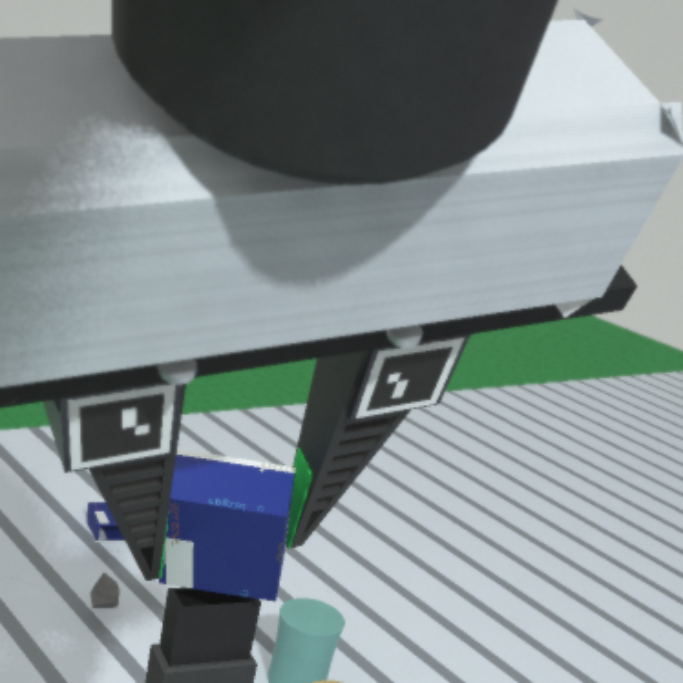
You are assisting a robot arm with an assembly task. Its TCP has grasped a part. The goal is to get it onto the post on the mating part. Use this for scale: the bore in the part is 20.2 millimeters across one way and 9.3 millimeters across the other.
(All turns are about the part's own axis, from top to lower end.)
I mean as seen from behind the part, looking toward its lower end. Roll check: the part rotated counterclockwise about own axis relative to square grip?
no
